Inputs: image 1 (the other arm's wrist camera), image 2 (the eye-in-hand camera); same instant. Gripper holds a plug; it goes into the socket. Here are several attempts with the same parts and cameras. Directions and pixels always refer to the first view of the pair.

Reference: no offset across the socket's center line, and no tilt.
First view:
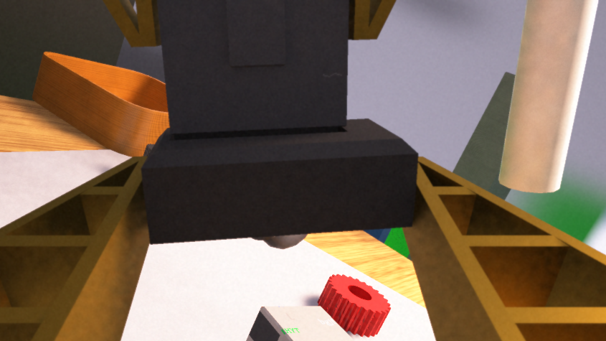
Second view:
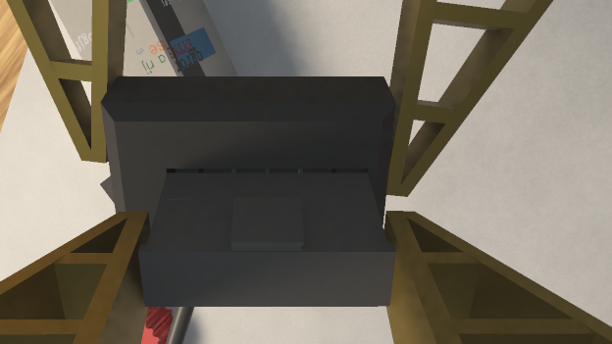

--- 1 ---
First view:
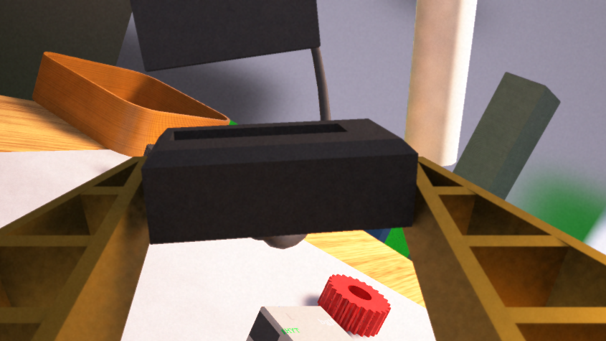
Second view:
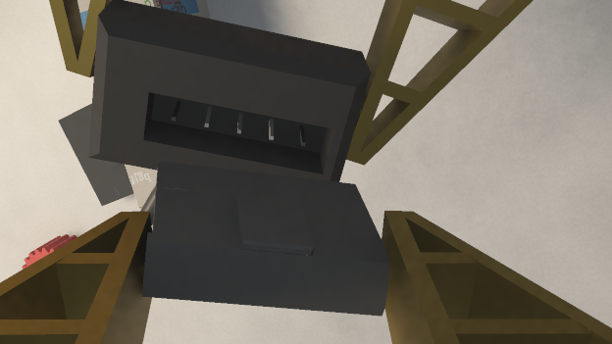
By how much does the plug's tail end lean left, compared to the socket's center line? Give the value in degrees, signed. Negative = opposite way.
6
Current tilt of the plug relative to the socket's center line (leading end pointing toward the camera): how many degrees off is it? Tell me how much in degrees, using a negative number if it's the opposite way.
-1
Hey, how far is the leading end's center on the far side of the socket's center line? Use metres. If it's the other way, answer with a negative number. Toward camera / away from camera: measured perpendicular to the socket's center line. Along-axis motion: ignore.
0.004
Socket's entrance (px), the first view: (258, 131)
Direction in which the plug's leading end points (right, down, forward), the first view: [0.13, 0.93, 0.35]

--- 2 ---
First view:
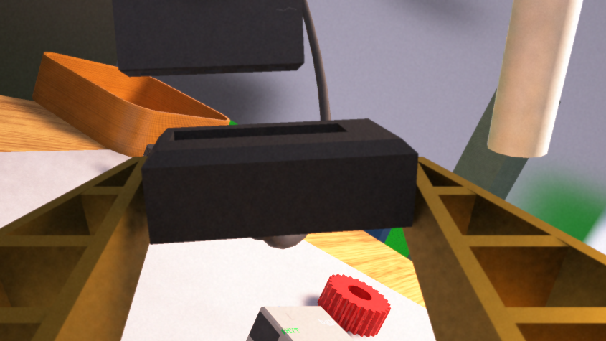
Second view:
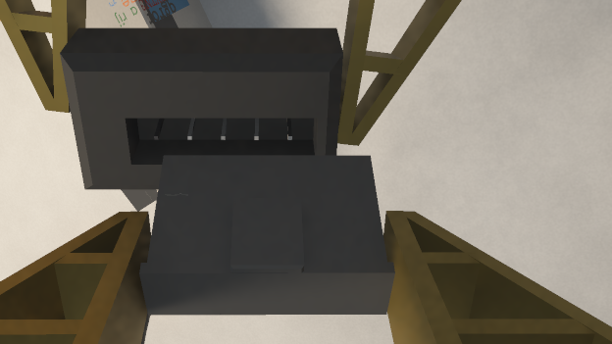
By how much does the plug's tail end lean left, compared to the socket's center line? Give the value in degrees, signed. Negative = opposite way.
0
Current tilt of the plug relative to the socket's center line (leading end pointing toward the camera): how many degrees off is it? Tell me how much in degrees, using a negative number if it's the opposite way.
12
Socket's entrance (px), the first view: (258, 131)
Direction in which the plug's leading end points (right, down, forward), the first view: [0.05, 0.99, 0.14]
